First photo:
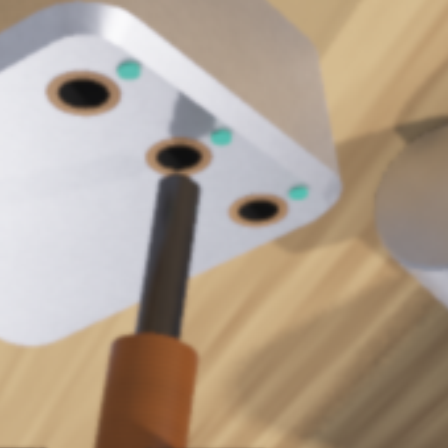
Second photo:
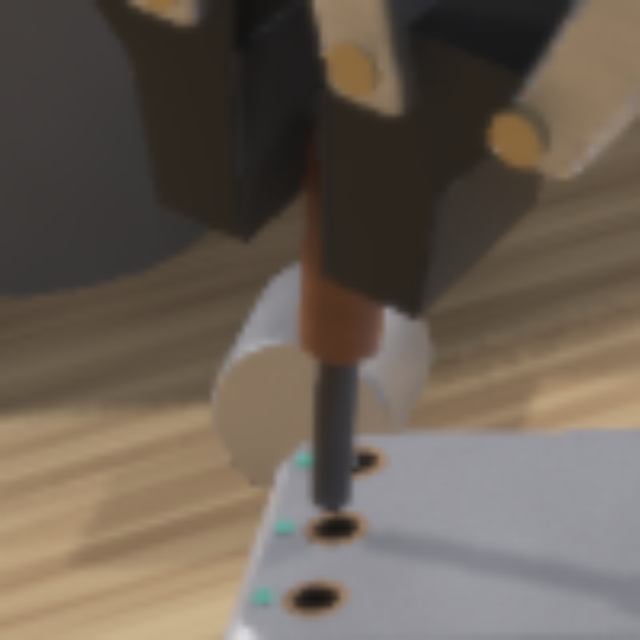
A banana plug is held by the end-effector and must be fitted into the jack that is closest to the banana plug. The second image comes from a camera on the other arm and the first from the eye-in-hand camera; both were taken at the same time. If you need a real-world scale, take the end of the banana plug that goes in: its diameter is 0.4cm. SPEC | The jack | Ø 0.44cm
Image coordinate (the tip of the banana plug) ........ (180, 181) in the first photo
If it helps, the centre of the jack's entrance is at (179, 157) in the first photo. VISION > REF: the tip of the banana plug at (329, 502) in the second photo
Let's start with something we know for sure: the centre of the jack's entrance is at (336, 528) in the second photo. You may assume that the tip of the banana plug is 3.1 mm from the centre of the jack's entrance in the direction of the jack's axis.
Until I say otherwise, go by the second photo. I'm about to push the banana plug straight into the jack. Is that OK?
Not yet. Tilt the banana plug's tail end 10° left and 8° away from the camera, pivoting on its tip. Then guide it straight in.

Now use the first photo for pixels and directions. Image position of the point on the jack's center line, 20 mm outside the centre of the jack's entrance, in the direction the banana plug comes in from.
(201, 340)

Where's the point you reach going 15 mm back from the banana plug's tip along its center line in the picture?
(159, 322)

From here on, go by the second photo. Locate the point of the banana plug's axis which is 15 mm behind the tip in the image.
(338, 367)

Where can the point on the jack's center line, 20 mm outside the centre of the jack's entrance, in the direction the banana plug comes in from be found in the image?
(308, 335)

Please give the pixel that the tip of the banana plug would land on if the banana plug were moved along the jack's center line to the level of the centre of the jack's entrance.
(334, 531)

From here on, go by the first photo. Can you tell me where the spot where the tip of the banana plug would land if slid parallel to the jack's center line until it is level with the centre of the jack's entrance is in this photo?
(177, 154)
